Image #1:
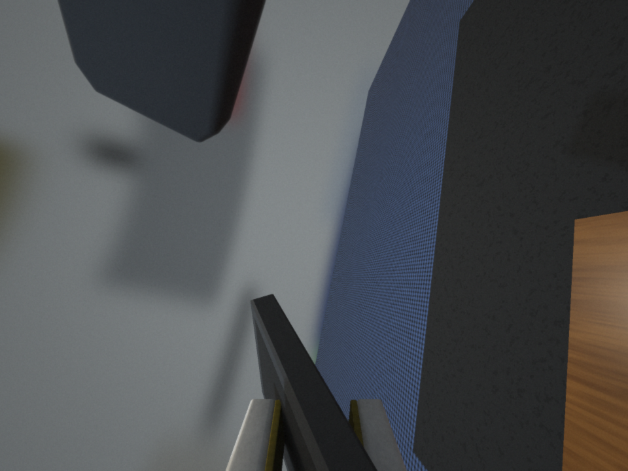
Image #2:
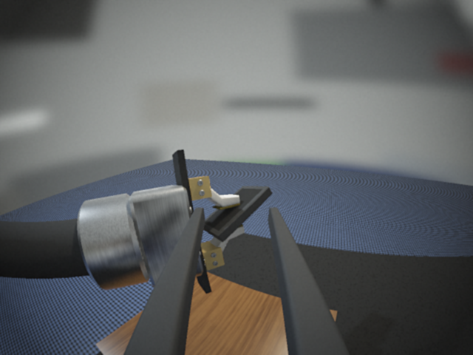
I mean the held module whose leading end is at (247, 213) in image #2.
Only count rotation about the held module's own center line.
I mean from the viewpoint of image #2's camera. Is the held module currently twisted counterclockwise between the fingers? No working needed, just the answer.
yes

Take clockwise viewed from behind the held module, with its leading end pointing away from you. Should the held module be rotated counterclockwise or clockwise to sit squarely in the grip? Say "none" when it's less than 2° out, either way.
counterclockwise

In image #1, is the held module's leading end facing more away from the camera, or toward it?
toward
